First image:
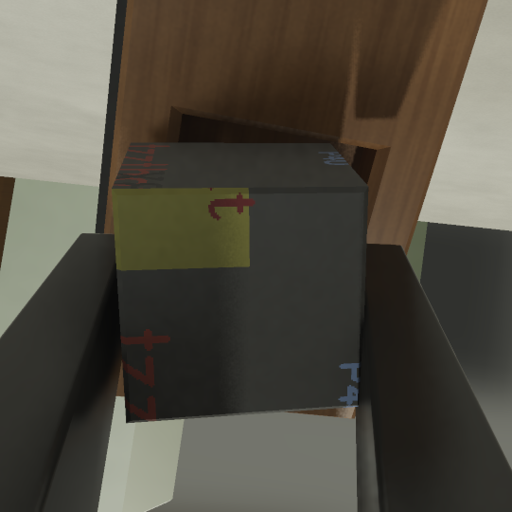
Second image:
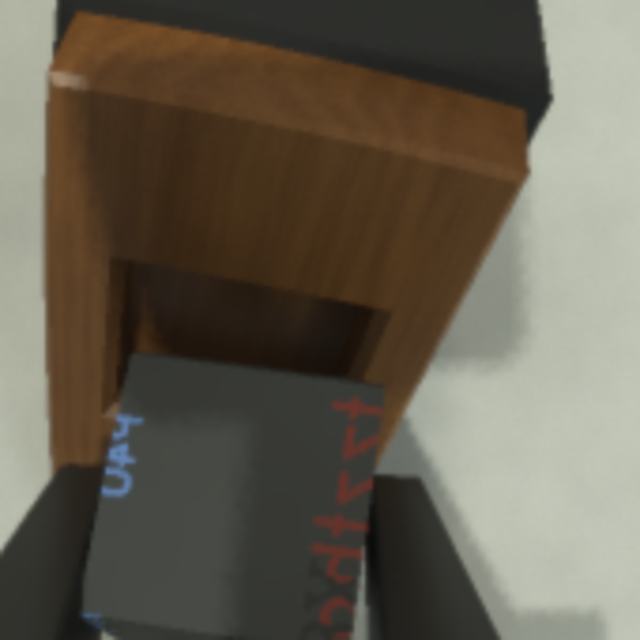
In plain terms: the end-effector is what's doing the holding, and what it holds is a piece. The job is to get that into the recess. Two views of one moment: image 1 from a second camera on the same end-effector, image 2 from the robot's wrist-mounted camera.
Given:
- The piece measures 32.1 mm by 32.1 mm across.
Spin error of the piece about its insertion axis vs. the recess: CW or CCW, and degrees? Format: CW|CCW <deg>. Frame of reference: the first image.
CCW 10
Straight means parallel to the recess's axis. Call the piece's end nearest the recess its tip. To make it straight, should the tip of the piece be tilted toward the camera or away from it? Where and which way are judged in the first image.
The tip should be tilted 15° toward the camera.
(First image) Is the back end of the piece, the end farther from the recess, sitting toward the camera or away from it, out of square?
Toward the camera
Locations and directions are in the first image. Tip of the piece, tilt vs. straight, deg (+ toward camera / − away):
-15°
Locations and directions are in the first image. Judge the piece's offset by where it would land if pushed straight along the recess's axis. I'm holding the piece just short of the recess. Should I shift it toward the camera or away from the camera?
I should shift it away from the camera.
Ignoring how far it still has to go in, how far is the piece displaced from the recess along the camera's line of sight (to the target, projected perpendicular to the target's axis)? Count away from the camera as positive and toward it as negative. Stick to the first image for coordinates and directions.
-1 mm
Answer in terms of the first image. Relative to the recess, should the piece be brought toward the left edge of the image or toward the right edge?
It should be brought toward the right edge.
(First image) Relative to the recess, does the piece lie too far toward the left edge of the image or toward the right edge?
It lies too far toward the left edge.
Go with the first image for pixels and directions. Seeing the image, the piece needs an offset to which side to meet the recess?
The right
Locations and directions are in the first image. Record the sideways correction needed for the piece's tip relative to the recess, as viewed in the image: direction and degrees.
Right, 4°
